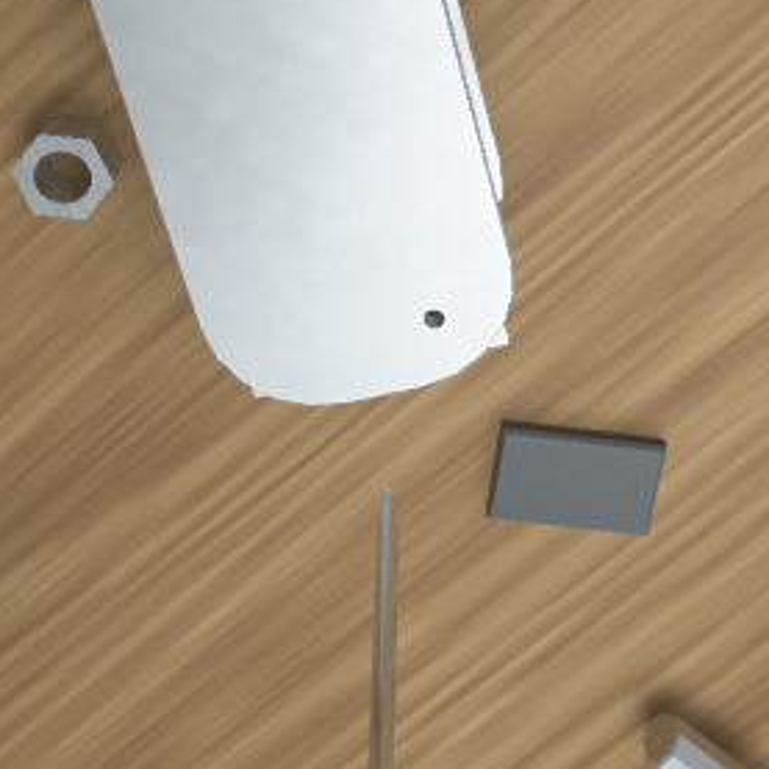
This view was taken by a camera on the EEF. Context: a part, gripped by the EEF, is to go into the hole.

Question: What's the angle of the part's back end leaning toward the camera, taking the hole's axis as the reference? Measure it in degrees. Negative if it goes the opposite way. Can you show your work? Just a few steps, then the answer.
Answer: If it were straight, the part would be seen about 43° from end-on
It's seen about 51° from end-on
Its back end leans 51 - 43 = 8° away from the camera, so its tip points toward the camera
=> -8
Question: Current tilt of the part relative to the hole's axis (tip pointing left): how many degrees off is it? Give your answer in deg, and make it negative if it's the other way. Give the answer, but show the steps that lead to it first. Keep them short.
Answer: Tip at (389, 486)
20 mm back along its center line: (383, 690)
If it were straight, that would be at (384, 665)
The difference has a component of 1.6 px left
At about 11.43 px/mm, that's 1.6 / 11.43 = 0.1 mm
Its back end leans asin(0.1 / 20) = 0° that way
=> 0
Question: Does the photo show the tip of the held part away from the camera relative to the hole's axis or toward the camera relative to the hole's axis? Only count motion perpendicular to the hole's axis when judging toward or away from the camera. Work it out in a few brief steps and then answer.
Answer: Tip at (389, 486), hole at (434, 319)
Gap along the axis ≈ 32.1 mm
Pushed straight in, it lands at (394, 291)
Its miss has a component of 27.5 px toward the camera
Scale that way ≈ 6.77 px/mm
Offset = 27.5 / 6.77 = 4.1 mm
=> toward
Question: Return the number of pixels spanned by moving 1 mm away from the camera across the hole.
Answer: 6.7
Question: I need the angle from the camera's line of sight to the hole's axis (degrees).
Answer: 37 degrees
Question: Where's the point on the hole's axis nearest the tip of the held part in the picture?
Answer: (439, 518)
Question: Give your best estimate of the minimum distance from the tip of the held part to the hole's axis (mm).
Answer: 6.6 mm
